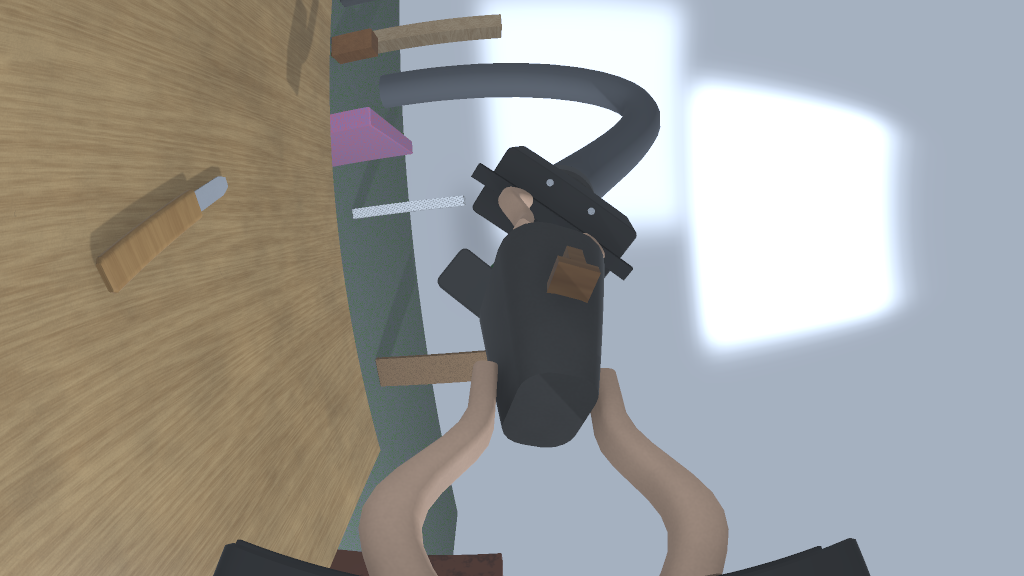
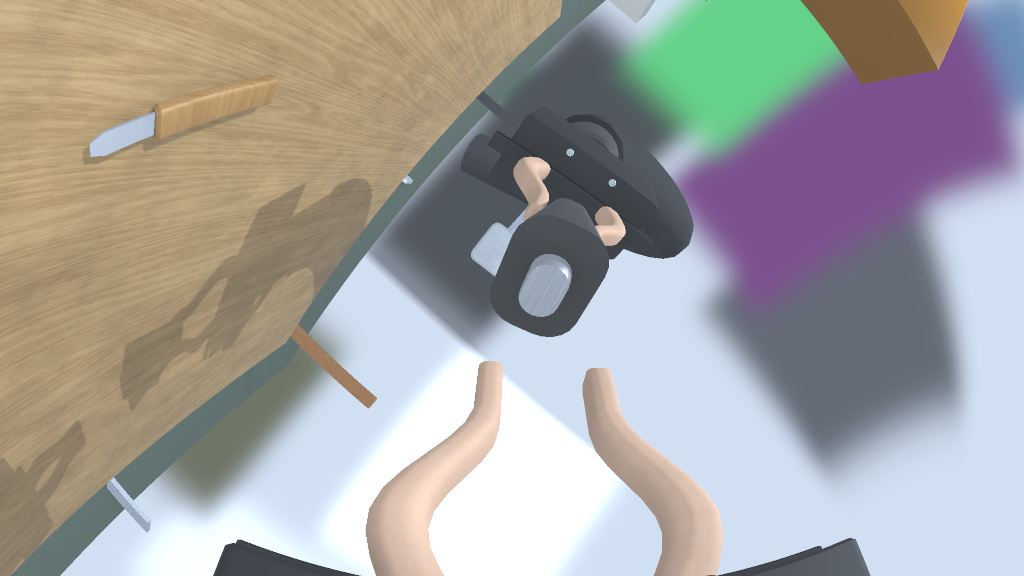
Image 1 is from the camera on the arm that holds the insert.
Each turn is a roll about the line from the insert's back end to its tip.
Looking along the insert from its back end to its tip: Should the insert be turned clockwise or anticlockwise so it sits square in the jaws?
anticlockwise
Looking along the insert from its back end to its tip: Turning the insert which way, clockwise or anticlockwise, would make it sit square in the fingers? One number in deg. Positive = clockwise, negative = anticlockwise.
-11
